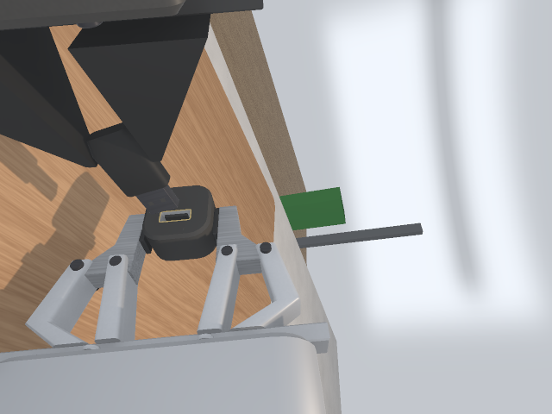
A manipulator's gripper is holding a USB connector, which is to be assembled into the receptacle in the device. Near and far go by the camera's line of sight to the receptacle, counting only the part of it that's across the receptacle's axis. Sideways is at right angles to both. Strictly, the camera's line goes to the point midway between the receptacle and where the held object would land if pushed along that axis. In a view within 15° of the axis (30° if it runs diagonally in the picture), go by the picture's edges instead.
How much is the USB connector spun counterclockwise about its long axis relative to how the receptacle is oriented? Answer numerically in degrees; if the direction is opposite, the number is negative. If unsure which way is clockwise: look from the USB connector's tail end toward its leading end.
0

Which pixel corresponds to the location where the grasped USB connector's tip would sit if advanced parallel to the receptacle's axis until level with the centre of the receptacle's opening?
x=169, y=215

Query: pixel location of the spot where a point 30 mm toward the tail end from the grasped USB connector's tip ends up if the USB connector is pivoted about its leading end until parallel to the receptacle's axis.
x=138, y=150

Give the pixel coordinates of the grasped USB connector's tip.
x=165, y=207

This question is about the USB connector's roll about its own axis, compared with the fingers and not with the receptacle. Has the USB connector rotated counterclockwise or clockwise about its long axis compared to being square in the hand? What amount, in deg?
clockwise, 1°

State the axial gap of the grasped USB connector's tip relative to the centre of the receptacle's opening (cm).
0.55 cm

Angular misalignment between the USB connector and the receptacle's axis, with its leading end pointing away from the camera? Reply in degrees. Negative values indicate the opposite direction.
-11

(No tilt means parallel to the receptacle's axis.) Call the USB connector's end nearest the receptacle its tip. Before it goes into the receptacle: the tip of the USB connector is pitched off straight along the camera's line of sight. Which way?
Toward the lens

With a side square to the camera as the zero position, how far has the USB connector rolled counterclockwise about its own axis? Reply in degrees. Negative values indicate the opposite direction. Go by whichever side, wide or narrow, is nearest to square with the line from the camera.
-34

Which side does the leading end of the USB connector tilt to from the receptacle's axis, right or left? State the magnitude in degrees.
right, 10°

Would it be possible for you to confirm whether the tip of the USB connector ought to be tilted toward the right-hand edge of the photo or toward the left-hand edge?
It ought to be tilted toward the left-hand edge.

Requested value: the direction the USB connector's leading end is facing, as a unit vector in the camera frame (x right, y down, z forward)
[0.29, 0.67, 0.69]

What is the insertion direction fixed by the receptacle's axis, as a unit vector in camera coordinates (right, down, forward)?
[0.05, 0.64, 0.77]

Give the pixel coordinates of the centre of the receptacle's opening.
x=175, y=215
